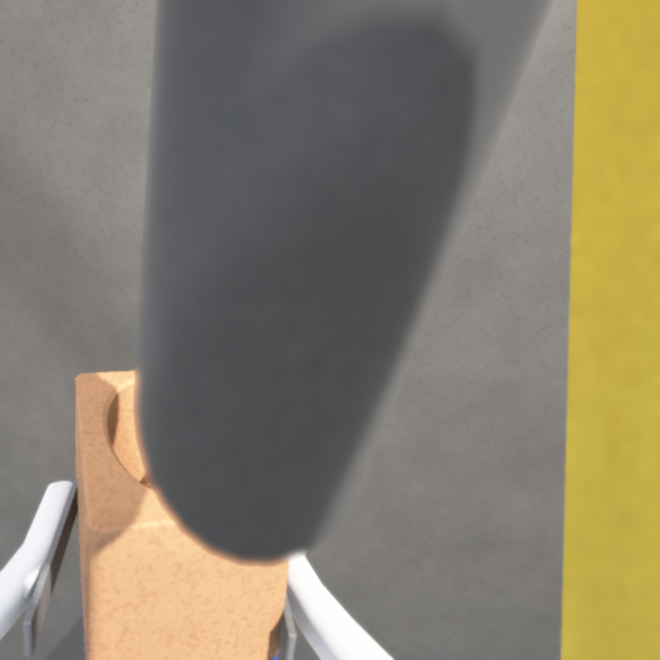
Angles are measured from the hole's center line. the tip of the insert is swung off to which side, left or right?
left
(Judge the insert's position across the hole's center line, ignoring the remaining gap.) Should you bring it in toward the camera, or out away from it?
Out away from it
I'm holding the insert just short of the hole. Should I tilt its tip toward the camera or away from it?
Toward the camera.
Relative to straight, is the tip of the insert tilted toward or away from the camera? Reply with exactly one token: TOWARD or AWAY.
AWAY
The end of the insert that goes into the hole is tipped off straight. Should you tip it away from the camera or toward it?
toward
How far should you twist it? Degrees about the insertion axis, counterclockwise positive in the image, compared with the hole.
+22
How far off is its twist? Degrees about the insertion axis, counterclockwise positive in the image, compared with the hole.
-22
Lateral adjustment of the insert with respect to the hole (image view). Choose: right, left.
Left
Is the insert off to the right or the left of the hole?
It's off to the right.
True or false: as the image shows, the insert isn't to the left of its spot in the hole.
True
